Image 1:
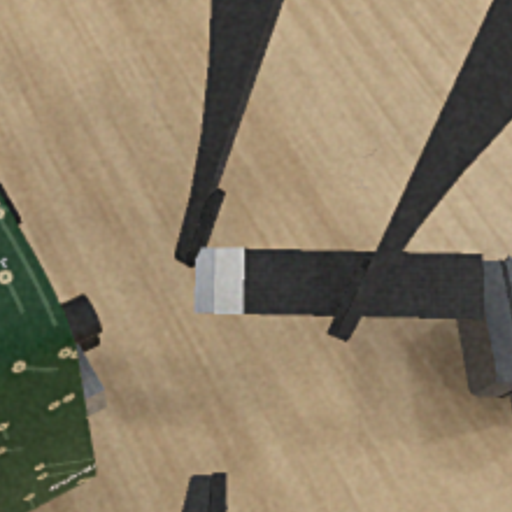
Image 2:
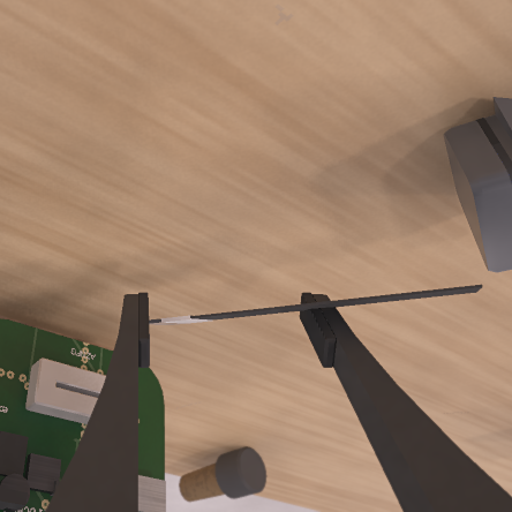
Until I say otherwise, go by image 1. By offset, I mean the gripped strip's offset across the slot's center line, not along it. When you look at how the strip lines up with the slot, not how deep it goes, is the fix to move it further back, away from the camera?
No
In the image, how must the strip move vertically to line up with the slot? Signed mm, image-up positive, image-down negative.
+1.7 mm
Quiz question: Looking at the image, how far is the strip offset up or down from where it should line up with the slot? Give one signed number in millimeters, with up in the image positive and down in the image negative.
-1.7 mm
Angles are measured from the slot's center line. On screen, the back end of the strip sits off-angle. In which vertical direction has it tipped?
Down
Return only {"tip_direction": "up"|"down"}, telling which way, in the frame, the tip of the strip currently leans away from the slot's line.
{"tip_direction": "up"}
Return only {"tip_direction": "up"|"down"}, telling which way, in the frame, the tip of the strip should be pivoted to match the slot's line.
{"tip_direction": "down"}
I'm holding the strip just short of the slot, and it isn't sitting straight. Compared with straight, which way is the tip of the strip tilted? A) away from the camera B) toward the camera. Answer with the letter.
A
